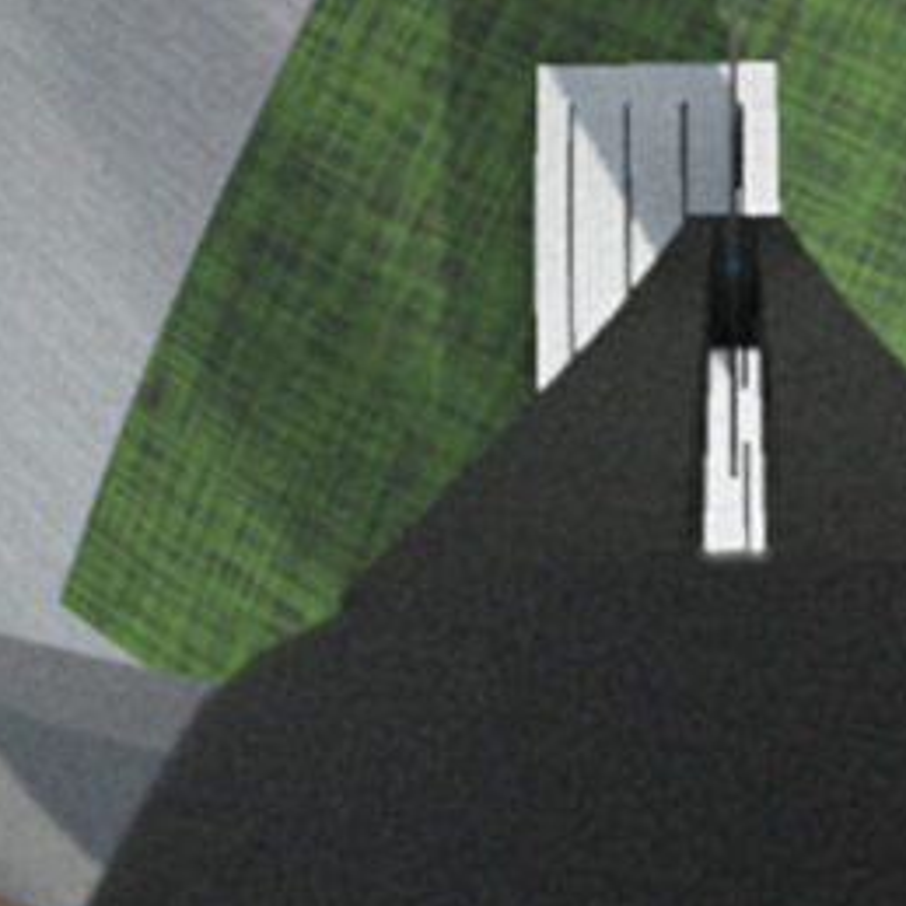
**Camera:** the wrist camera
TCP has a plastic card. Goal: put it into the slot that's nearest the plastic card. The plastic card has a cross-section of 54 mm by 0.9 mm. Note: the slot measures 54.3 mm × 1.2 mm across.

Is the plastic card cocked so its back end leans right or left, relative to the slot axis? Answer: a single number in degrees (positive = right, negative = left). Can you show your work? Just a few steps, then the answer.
Tip at (736, 243)
50 mm back along its center line: (734, 236)
If it were straight, that would be at (736, 233)
The difference has a component of 1.4 px left
At about 7.2 px/mm, that's 1.4 / 7.2 = 0.2 mm
Its back end leans asin(0.2 / 50) = 0° that way
Answer: 0
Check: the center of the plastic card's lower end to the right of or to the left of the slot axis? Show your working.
Tip at (736, 243), slot at (743, 244)
Gap along the axis ≈ 1.3 mm
Pushed straight in, it lands at (736, 243)
Its miss has a component of 6.9 px left
Scale that way ≈ 5.38 px/mm
Offset = 6.9 / 5.38 = 1.3 mm
Answer: Left
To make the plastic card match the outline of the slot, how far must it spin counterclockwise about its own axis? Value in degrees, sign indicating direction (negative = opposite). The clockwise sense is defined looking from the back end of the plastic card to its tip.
1
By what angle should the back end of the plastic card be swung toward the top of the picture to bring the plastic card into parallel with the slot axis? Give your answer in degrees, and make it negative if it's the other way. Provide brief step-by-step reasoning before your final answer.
Tip at (736, 243)
50 mm back along its center line: (734, 236)
If it were straight, that would be at (736, 233)
The difference has a component of 2.7 px toward the bottom of the picture
At about 7.17 px/mm, that's 2.7 / 7.17 = 0.4 mm
Its back end leans asin(0.4 / 50) = 0° that way
Answer: 0
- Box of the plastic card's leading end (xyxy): [733, 106, 738, 381]
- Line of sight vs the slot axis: 2°
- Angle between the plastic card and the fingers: 22°
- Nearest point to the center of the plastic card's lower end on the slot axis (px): (743, 244)
